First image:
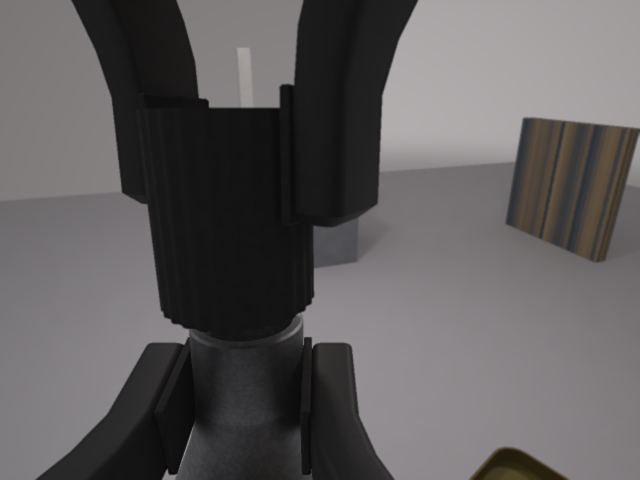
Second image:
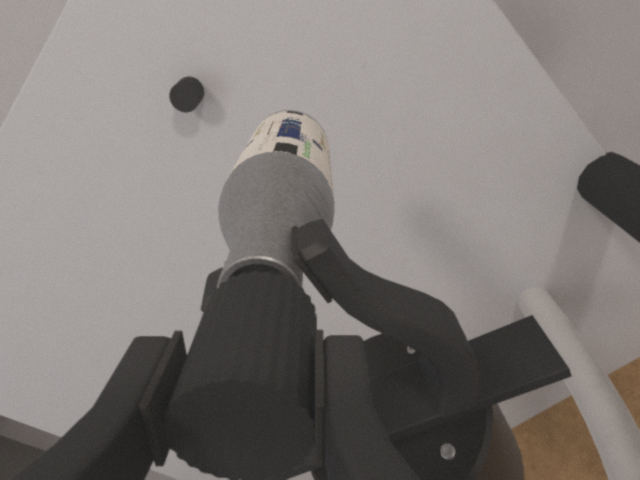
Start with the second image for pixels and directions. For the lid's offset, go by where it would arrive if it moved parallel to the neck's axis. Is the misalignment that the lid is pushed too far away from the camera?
Yes
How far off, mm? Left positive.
-1.6 mm
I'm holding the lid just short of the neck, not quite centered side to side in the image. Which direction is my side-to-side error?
Rightward.
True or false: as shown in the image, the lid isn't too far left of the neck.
True
